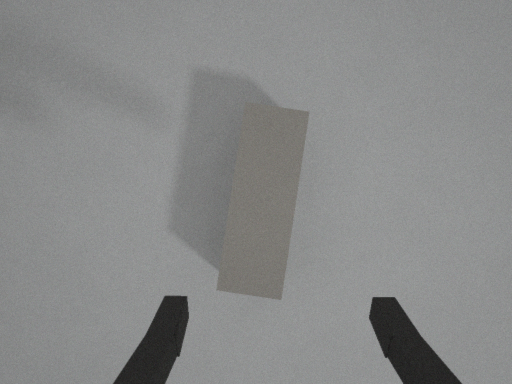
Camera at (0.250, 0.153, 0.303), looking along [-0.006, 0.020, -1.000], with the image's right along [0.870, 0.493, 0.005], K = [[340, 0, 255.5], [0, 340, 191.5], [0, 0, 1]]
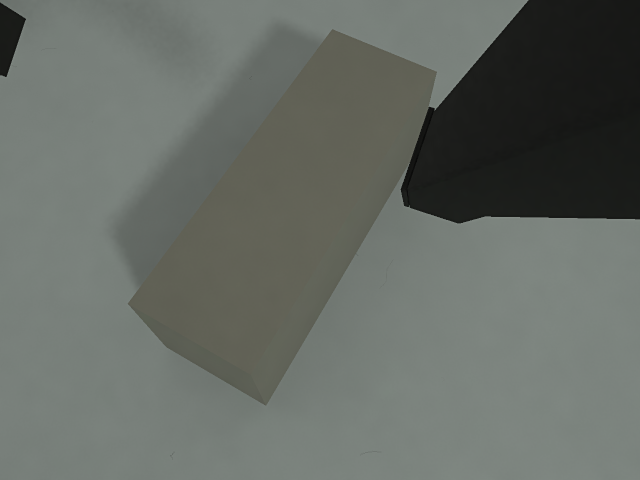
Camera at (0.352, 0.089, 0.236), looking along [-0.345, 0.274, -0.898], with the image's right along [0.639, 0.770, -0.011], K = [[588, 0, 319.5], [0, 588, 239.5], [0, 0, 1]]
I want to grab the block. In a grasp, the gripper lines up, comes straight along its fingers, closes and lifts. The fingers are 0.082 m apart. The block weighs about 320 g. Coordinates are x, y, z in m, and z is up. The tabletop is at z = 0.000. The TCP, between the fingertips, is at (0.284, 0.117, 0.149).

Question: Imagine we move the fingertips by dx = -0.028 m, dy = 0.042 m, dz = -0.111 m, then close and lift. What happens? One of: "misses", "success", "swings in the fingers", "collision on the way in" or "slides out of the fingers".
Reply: success

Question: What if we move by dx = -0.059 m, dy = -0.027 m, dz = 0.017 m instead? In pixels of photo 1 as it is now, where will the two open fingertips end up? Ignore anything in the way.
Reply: (17, 306) and (222, 307)

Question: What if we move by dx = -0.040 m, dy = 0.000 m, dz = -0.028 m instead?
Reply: (133, 253) and (287, 254)
